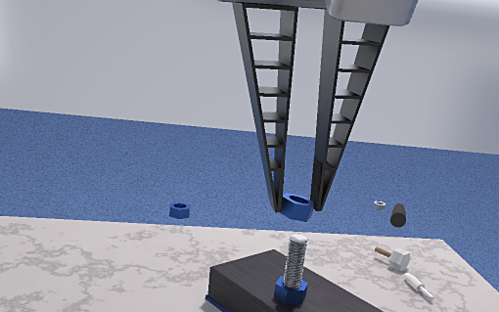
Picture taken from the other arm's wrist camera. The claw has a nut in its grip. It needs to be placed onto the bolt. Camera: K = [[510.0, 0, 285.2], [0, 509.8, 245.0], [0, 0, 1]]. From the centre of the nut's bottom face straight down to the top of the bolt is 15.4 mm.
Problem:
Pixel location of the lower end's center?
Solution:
(294, 214)
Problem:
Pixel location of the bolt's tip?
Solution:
(298, 237)
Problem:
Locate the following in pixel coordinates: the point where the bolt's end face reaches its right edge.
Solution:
(307, 239)
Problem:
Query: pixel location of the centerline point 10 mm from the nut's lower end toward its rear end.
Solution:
(298, 199)
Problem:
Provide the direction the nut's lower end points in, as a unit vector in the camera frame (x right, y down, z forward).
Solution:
[-0.28, 0.90, 0.35]
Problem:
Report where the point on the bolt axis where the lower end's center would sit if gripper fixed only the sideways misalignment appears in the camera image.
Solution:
(302, 215)
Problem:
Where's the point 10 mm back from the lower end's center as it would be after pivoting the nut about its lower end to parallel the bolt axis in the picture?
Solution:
(296, 199)
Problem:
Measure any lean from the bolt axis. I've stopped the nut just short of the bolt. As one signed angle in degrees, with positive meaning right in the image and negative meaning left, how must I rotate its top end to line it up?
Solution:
-8°
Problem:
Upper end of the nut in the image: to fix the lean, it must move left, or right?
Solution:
left
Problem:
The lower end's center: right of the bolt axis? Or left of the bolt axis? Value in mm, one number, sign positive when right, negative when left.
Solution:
-5
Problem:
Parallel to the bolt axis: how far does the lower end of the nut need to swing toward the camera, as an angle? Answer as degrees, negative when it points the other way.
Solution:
-3
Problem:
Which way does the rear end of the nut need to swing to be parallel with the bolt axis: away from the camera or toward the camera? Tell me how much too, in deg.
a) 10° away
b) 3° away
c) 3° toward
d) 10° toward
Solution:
c
